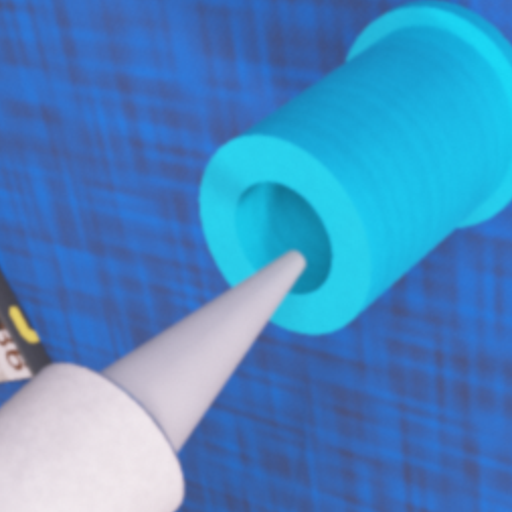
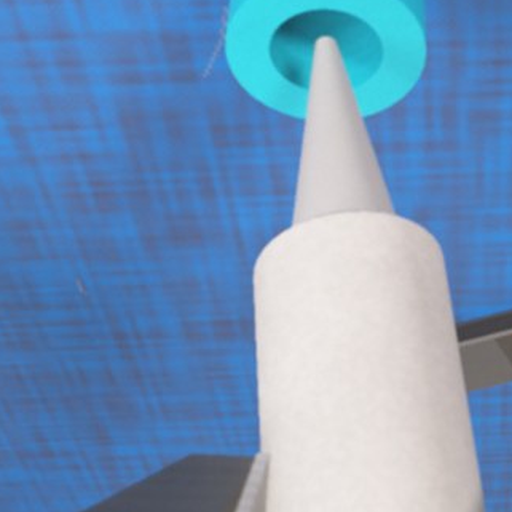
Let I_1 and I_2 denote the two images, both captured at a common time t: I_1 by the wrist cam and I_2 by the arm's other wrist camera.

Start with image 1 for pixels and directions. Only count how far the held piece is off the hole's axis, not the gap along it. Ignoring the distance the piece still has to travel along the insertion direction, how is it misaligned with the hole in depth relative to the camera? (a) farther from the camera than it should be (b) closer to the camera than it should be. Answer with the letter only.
b
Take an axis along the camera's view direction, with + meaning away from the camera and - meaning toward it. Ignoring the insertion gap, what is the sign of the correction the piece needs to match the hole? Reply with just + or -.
+
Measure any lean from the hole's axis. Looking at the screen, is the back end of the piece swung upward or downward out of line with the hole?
downward
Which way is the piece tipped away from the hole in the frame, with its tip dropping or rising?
rising
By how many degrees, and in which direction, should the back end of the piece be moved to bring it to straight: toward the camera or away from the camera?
4°, toward the camera
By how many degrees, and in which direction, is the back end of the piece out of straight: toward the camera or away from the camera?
4°, away from the camera
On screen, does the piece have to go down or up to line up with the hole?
Up
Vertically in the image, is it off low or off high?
Low
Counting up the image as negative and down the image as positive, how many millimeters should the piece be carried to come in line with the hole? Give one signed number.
-2.6 mm
